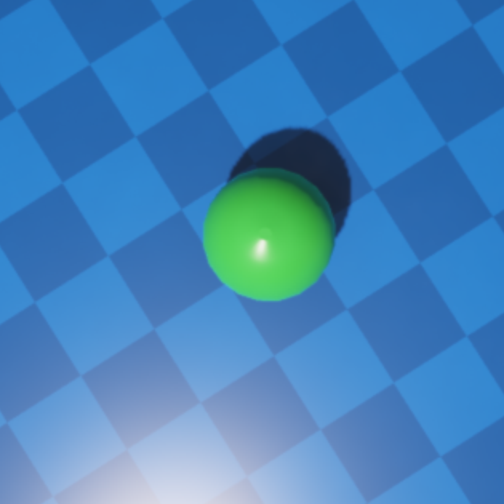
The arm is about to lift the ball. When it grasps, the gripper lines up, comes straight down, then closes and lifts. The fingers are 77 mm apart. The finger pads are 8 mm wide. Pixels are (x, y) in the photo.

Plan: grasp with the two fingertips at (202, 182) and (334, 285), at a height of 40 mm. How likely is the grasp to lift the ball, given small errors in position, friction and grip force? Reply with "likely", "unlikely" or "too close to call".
too close to call
